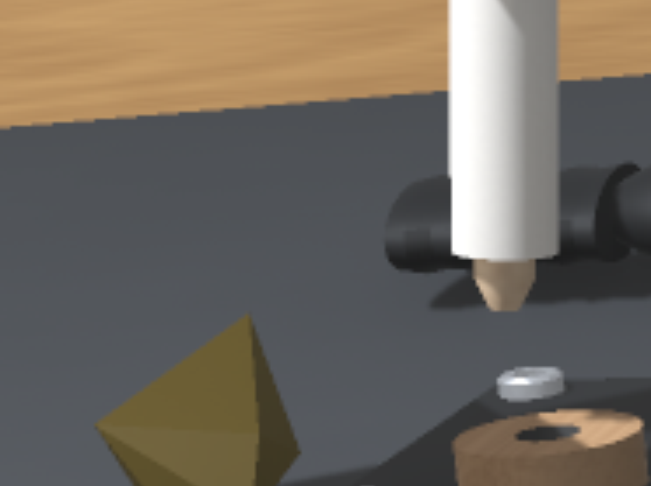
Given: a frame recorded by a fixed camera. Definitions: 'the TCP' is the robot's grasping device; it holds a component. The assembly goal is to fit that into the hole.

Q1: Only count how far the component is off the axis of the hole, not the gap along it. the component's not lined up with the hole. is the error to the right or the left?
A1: to the left
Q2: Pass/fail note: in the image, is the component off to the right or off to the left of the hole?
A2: Off to the left
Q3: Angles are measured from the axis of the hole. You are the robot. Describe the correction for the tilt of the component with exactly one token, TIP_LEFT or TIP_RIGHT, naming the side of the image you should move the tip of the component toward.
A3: TIP_RIGHT
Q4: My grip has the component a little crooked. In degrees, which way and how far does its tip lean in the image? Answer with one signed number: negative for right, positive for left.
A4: 6.6°
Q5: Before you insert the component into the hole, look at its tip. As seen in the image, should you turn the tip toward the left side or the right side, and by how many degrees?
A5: The right side, 6.6 degrees
